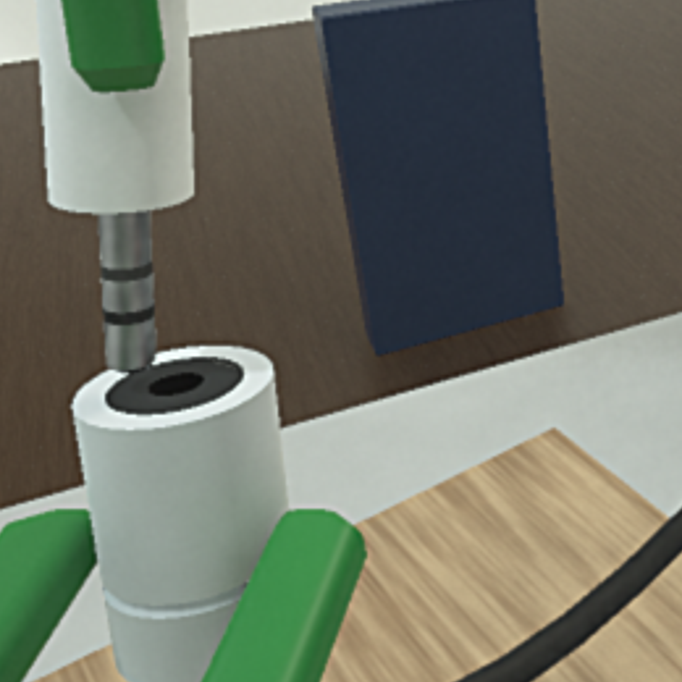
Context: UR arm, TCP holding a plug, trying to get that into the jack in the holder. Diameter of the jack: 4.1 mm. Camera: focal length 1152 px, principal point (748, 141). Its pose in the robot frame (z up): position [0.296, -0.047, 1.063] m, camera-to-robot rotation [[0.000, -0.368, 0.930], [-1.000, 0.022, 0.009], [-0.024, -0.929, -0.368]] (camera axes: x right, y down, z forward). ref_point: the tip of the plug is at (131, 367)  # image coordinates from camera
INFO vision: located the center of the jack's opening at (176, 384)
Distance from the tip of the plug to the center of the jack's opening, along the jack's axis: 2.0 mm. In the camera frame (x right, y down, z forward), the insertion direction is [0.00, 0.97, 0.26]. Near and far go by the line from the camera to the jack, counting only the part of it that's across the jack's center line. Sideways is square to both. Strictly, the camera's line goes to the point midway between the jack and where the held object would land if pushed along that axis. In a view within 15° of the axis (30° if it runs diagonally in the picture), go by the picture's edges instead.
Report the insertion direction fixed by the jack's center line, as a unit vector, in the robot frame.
[-0.12, 0.02, -0.99]
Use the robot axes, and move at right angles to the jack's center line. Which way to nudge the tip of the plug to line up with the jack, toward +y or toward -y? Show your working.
Move to the right ≈ 2.9 mm, along [0.49, -0.87, -0.08]
Move further from the camera ≈ -0.5 mm, along [0.87, 0.49, -0.09]
y: 2.9 × -0.87 + -0.5 × 0.49 = -2.8 mm
Answer: -y
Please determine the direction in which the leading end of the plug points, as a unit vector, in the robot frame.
[-0.16, 0.09, -0.98]
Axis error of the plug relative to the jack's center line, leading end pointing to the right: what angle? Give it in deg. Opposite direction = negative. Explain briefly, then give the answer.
Leading end at (131, 367)
20 mm back along its center line: (119, 117)
If it were straight, that would be at (94, 119)
The difference has a component of 24.7 px to the right
At about 15.37 px/mm, that's 24.7 / 15.37 = 1.6 mm
Its tail end leans asin(1.6 / 20) = 5° that way, so its leading end points to the left
Answer: -5
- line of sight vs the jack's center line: 66°
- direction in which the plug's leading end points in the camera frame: [-0.07, 0.97, 0.22]
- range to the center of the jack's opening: 10.4 cm
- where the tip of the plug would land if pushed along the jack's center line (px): (135, 390)
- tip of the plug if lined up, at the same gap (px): (172, 361)
